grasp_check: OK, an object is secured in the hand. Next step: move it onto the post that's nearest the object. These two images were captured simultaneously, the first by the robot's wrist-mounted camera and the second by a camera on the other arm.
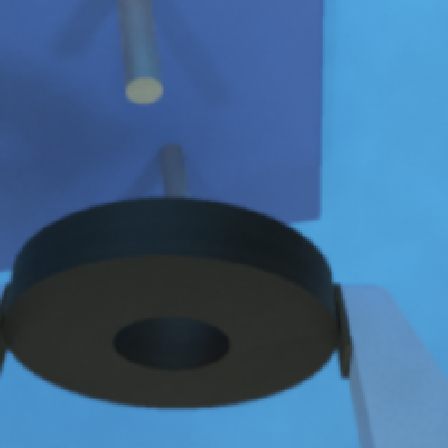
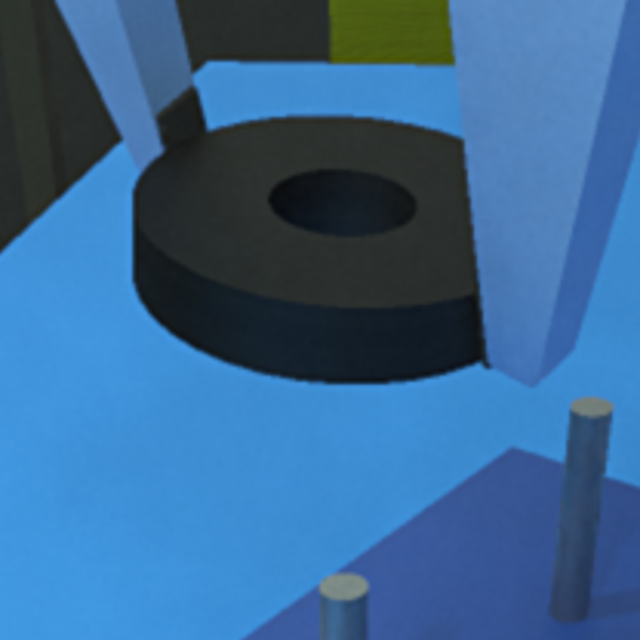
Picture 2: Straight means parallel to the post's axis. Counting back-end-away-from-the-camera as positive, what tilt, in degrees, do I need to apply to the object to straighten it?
5.2 degrees

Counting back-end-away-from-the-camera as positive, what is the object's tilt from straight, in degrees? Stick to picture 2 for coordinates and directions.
-5.2 degrees

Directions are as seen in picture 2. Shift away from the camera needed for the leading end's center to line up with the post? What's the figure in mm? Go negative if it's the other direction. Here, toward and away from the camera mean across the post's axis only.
-0.7

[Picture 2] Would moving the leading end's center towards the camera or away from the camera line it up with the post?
Towards
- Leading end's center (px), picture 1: [173, 290]
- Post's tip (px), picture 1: [144, 91]
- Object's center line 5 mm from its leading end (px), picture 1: [172, 319]
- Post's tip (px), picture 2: [343, 586]
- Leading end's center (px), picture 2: [335, 277]
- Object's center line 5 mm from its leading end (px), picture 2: [339, 237]
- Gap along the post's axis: 43.2 mm
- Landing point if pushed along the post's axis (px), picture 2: [338, 583]
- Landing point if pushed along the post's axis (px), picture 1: [149, 90]

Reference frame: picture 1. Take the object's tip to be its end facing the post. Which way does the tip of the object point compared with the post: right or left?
Right

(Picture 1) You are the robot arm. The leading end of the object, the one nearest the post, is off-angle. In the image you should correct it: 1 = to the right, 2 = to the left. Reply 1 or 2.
2
